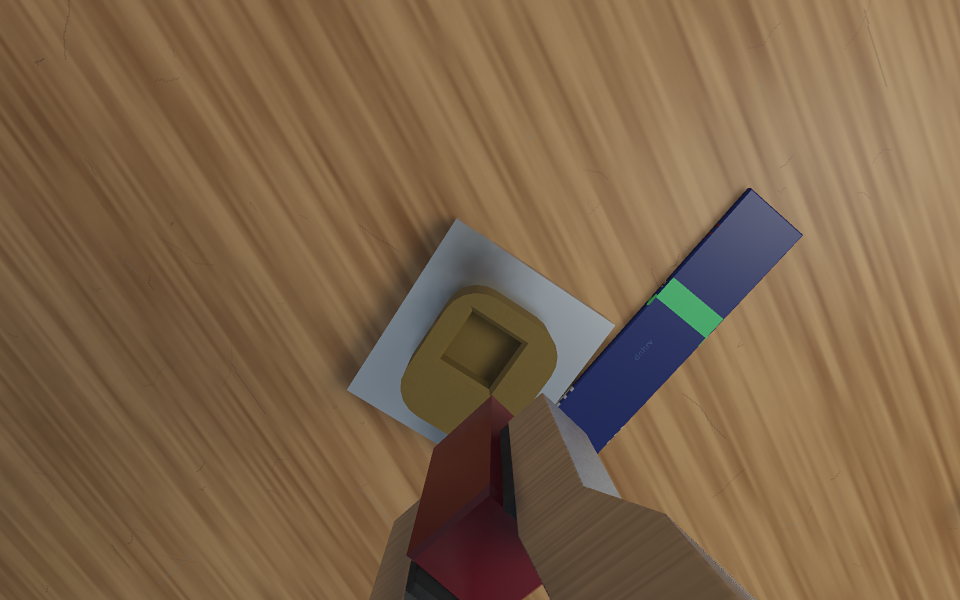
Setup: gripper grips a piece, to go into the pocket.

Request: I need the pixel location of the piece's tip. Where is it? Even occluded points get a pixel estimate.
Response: x=491, y=447

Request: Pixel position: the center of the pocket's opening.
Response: x=480, y=352

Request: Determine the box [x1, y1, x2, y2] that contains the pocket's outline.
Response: [439, 312, 522, 390]

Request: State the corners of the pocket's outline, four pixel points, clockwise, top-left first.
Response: x=472, y=312, x=522, y=344, x=488, y=390, x=439, y=360

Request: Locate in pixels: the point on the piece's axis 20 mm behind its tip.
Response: x=490, y=512

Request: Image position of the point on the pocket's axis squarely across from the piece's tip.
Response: x=480, y=450

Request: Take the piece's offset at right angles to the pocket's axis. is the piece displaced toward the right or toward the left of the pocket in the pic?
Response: toward the right

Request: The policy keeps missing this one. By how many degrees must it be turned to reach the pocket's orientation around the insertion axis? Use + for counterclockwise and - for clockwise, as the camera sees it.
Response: 11°

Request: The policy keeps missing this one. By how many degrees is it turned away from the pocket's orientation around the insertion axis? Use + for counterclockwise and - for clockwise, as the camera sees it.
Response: -11°

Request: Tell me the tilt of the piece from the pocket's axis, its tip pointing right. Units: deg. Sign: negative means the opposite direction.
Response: +2

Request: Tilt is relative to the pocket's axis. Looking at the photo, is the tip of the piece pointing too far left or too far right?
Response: It's pointing too far right.

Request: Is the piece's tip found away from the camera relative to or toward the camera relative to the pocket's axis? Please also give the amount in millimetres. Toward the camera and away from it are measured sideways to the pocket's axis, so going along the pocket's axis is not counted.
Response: toward, 0.8 mm

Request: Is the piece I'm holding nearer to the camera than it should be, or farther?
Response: It's nearer than it should be.
